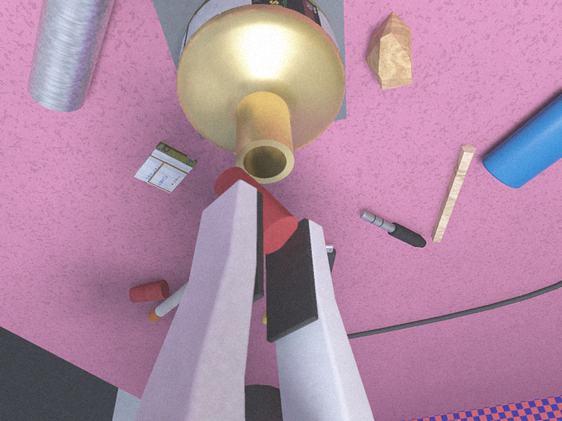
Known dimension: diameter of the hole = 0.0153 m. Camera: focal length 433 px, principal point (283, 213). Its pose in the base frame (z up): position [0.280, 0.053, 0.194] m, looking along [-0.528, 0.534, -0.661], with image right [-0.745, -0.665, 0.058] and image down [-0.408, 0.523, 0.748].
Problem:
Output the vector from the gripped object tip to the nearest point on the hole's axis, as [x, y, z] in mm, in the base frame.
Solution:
[-9.4, -7.7, 0.0]
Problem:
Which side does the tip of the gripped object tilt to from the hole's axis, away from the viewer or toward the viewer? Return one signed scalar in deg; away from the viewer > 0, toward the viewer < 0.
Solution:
-1.3
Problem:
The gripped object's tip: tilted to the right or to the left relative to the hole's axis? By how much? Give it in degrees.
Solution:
left, 33.3°
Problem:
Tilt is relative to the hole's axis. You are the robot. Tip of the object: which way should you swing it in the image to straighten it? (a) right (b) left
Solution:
a
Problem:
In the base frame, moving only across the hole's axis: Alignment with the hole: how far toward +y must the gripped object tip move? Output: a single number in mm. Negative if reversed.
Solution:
-7.7
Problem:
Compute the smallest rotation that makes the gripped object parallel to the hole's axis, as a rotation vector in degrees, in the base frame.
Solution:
[-20, 27, 0]
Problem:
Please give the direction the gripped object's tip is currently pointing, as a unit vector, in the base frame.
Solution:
[0.44, 0.33, -0.84]
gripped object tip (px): (229, 181)
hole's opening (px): (264, 162)
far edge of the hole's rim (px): (264, 178)
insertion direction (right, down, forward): [-0.06, -0.75, 0.66]
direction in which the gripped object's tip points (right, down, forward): [-0.60, -0.63, 0.49]
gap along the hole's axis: 9.4 mm
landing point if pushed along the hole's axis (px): (230, 162)
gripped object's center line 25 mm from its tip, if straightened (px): (227, 240)
